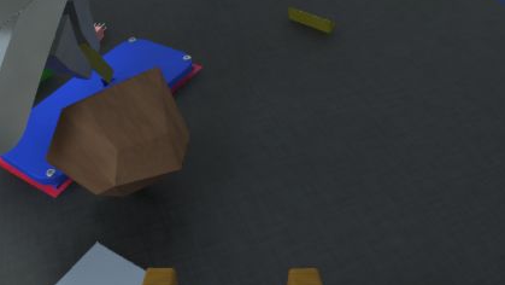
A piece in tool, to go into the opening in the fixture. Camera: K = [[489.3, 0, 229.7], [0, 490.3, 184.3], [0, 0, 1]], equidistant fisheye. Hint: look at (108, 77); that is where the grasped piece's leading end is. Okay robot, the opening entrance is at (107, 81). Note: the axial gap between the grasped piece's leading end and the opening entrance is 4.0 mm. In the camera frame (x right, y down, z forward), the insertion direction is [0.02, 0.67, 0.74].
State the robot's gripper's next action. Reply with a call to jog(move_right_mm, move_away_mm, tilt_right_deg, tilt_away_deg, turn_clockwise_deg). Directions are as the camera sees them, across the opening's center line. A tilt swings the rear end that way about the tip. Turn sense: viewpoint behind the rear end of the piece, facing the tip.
jog(-1.1, 2.2, 18, 25, 19)

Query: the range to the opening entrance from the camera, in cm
28.4 cm

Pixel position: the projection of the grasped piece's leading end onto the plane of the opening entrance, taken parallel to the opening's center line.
(109, 83)
